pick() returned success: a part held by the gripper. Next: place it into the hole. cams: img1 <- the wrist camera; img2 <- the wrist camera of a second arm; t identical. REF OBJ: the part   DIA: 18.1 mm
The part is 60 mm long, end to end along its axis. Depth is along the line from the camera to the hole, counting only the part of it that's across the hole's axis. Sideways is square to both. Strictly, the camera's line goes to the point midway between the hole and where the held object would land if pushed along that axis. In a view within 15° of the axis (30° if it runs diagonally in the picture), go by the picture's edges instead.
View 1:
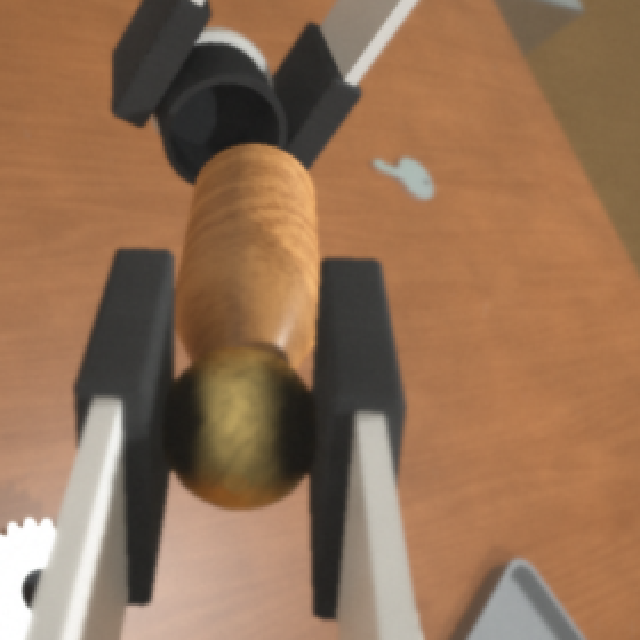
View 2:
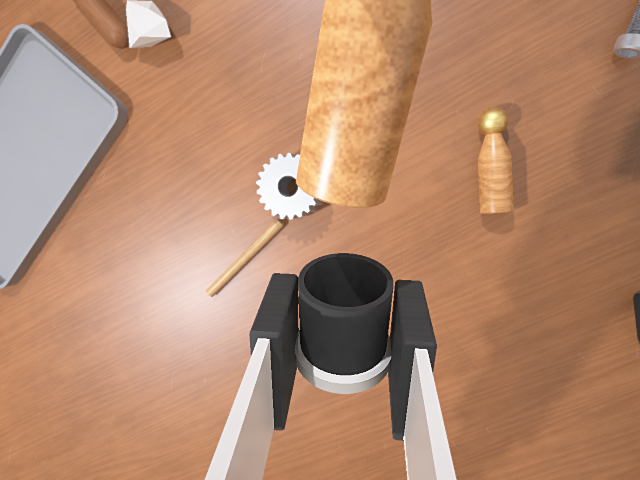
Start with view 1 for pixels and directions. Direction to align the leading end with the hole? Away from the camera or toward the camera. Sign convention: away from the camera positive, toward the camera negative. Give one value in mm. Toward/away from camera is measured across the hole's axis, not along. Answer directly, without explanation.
-1.7
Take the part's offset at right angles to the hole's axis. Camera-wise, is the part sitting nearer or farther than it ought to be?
farther
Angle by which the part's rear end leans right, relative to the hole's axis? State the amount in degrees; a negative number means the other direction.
-11.2
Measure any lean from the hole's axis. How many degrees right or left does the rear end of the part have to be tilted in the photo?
11.2° right.
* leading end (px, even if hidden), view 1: [253, 198]
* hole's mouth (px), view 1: [225, 135]
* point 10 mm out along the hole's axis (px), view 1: [234, 159]
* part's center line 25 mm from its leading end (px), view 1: [248, 287]
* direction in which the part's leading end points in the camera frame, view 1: [0.09, -0.44, 0.90]
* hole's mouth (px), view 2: [345, 279]
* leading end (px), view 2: [340, 190]
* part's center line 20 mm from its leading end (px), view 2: [362, 85]
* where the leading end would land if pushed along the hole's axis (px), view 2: [338, 277]
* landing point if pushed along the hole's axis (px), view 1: [231, 142]
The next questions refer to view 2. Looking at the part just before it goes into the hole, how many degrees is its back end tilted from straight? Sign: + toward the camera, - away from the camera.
-6.2°
